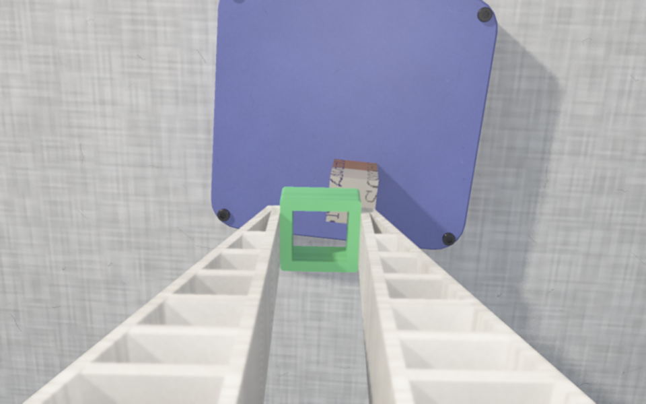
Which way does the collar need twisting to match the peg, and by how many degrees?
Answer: Clockwise, 4°

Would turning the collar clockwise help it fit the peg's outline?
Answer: Yes.

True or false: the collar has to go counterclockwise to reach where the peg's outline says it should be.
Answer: False.

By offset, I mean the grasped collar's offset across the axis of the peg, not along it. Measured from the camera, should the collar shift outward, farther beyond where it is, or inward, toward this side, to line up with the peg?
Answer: Inward

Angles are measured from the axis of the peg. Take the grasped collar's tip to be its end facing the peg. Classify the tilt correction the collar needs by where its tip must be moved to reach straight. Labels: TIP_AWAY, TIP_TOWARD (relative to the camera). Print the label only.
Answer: TIP_AWAY

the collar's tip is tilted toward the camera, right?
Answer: yes

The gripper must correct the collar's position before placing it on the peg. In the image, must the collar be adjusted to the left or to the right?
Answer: To the right

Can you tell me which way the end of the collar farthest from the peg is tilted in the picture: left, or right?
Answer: Right
